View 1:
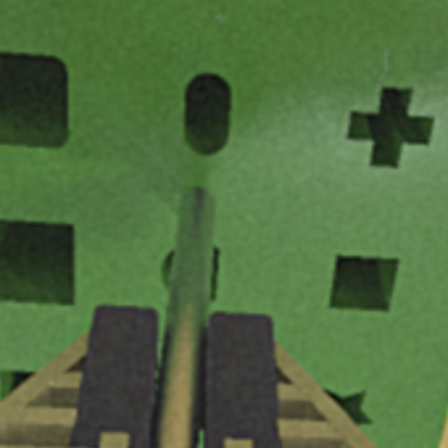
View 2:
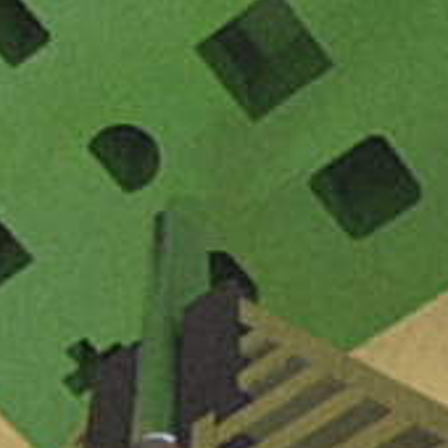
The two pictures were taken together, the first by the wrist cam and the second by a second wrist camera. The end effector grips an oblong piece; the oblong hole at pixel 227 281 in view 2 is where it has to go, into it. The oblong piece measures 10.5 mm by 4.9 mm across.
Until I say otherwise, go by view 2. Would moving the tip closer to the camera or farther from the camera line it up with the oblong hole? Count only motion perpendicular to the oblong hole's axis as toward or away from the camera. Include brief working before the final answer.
View 2: tip at (178, 239), oblong hole at (227, 281)
View 1: tip at (197, 219), oblong hole at (207, 114)
Let g be the gap along the axis, d the offset away from view 2's camera, and s the offset to the right in view 2
s ≈ -6.9 mm
In view 2 it looks -6.4 mm out along the axis: 0.49 g + 0.87 d + 0.04 s = -6.4
In view 1 it looks 14.1 mm out along the axis: 0.38 g - 0.74 d - 0.56 s = 14.1
Solving: g = 6.3 mm, d = -10.6 mm
So: Farther

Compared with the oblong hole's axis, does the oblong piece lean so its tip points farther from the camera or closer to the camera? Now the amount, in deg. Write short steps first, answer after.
If it were straight, the oblong piece would be seen about 27° from end-on
It's seen about 24° from end-on
Its rear end leans 27 - 24 = 3° closer to the camera, so its tip points farther from the camera
So: 3° farther

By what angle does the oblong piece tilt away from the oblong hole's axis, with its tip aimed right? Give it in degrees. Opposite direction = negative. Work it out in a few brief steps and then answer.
Tip at (178, 239)
30 mm back along its center line: (177, 349)
If it were straight, that would be at (177, 359)
The difference has a component of 0.5 px right
At about 8.79 px/mm, that's 0.5 / 8.79 = 0.1 mm
Its rear end leans asin(0.1 / 30) = 0° that way
So: 0
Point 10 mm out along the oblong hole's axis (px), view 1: (206, 145)
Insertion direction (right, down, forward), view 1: [-0.03, -0.58, 0.82]
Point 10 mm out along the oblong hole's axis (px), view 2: (230, 316)
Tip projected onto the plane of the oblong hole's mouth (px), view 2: (179, 219)
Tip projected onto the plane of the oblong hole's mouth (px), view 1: (198, 197)

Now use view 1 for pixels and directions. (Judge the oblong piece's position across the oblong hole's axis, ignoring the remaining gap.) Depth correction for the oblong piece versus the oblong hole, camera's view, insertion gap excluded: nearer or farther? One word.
nearer
